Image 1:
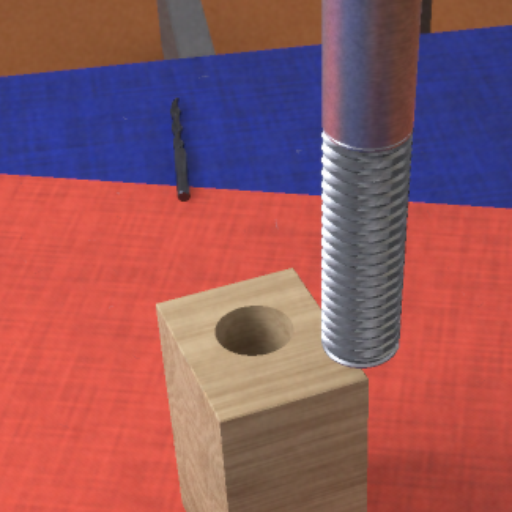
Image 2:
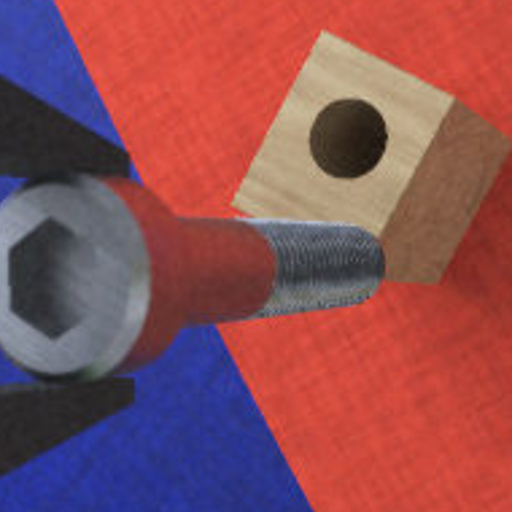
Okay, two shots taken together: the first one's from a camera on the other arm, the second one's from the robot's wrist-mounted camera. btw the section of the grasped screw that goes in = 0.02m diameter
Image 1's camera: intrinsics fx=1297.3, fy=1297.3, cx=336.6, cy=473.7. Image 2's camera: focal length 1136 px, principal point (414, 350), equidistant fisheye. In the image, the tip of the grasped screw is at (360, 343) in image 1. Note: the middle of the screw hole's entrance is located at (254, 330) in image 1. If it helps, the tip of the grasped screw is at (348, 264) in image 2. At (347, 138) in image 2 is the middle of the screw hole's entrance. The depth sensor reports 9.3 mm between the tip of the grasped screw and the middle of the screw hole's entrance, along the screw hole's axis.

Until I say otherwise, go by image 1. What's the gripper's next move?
Swing the grasped screw's rear end 3.2° to the far side, pivoting on its tip. Move the grasped screw 26.9 mm left and 17.6 mm to the far side. Then push it straight in.
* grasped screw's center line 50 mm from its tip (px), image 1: (366, 175)
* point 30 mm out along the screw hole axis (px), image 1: (248, 235)
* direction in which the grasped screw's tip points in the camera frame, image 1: [-0.01, 0.66, 0.75]
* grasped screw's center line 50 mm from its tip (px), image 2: (259, 268)
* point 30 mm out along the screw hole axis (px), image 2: (304, 120)
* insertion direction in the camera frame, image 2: [0.27, -0.04, 0.96]
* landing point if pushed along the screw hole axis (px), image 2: (360, 266)
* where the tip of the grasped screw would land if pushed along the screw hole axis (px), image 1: (359, 371)
